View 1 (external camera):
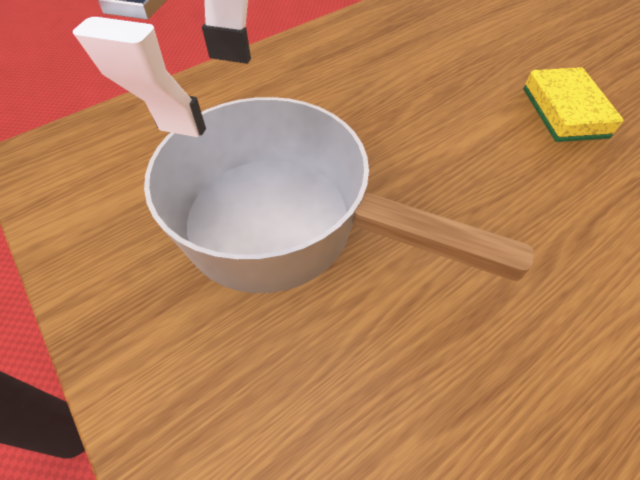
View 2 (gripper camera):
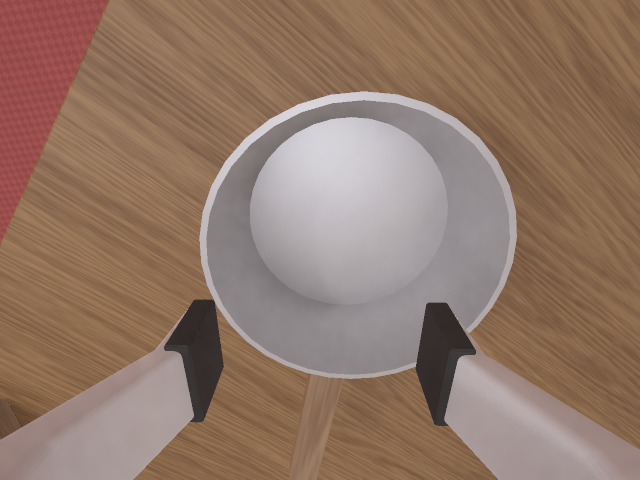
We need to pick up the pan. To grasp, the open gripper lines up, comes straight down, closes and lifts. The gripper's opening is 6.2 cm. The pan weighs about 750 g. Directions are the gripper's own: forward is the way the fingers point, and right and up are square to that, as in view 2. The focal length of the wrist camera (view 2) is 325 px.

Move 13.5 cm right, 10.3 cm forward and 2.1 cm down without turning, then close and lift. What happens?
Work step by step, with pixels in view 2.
Open fingertips: (488, 255) and (587, 256)
Their height above the table: 3.9 cm
Way in: a finger hits the pan at (505, 262).
Answer: A finger hits the pan on the way in.
